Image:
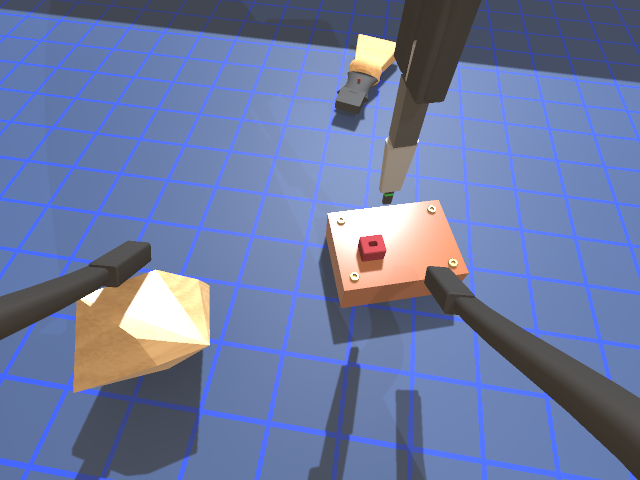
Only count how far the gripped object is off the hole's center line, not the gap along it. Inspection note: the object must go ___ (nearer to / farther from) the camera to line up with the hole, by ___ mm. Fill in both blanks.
Nearer to, 5 mm

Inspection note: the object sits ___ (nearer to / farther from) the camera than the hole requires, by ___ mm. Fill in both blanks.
Farther from, 5 mm

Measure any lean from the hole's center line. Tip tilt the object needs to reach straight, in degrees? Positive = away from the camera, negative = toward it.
-3°

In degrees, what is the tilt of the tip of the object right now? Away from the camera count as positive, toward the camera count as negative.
+3°
